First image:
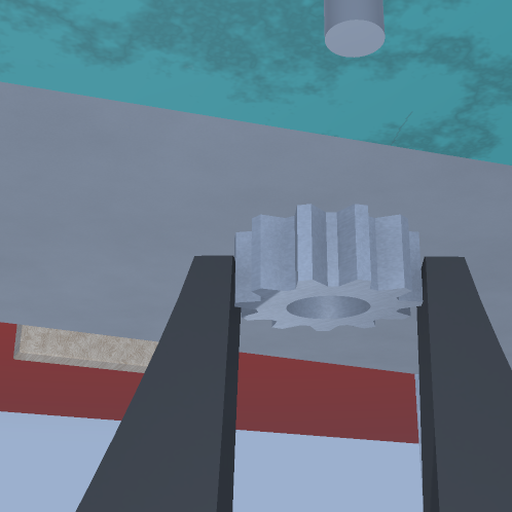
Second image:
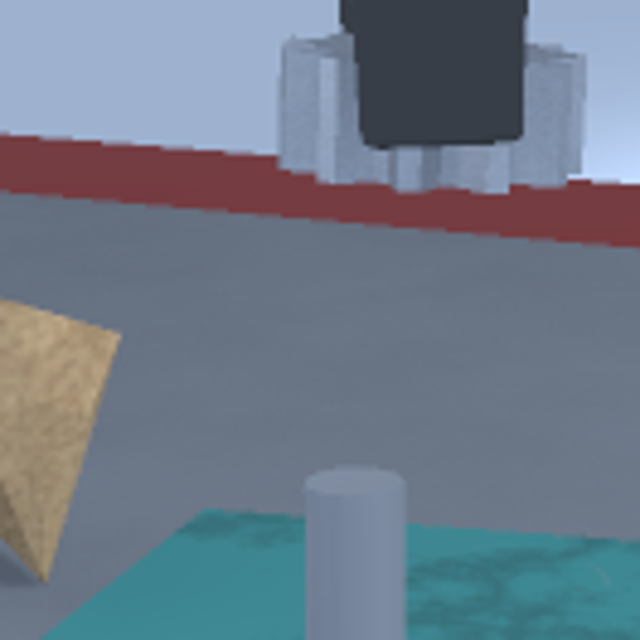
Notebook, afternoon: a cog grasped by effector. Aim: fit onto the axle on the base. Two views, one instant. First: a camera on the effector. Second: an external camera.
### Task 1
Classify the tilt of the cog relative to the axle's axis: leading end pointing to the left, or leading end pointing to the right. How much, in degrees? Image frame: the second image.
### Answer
Left, 2 deg
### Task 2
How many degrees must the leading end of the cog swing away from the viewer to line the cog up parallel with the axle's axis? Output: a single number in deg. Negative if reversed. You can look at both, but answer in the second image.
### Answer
0
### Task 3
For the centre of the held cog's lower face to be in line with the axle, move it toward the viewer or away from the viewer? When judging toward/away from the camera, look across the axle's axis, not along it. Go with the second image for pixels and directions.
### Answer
Away
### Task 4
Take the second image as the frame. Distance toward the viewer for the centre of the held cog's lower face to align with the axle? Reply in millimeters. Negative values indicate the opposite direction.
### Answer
-5.1
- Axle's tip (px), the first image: x=354, y=39
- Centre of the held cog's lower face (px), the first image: x=326, y=239
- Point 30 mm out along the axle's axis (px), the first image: x=361, y=198
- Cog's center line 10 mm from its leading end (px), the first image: x=328, y=297
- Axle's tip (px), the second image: x=354, y=481
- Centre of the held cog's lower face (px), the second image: x=429, y=167
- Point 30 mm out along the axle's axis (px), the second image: x=351, y=194
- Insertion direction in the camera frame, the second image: [-0.02, 0.98, 0.21]
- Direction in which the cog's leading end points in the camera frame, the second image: [-0.06, 0.98, 0.20]
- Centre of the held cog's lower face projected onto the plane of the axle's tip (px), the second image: x=430, y=494
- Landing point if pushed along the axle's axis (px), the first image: x=322, y=66
